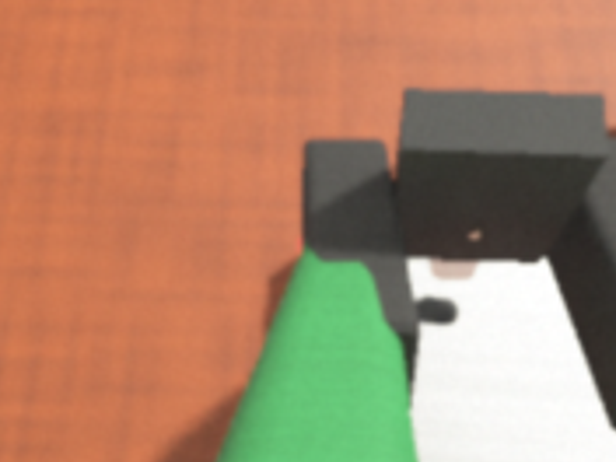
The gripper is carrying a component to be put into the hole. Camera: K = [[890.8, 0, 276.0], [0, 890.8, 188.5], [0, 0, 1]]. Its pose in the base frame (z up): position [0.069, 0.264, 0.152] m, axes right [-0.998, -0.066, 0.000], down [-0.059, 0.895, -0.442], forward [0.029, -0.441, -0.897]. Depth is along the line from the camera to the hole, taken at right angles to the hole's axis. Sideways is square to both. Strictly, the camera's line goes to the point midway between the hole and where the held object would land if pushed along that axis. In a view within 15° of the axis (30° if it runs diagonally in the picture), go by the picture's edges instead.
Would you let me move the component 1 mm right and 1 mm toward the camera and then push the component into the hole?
Not yet. That move goes the wrong way. Swing the component's back end 2° right and 5° away from the camera, pivoting on its tip. Shift the component 1 mm right and 1 mm away from the camera. Then push it straight in.

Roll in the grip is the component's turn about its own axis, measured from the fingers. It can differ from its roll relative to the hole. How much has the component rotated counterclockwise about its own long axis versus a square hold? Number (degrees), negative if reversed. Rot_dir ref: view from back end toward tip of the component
-4

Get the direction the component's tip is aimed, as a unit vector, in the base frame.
[-0.07, -0.06, -1.00]

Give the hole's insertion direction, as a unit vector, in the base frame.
[0.00, 0.00, -1.00]
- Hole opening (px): [436, 310]
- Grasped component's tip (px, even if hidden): [451, 270]
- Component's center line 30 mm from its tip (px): [488, 163]
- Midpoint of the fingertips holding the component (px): [462, 187]
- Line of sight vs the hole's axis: 21°
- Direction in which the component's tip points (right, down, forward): [0.07, 0.39, 0.92]
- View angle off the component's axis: 19°
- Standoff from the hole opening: 17 mm
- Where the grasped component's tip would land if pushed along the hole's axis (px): [428, 316]
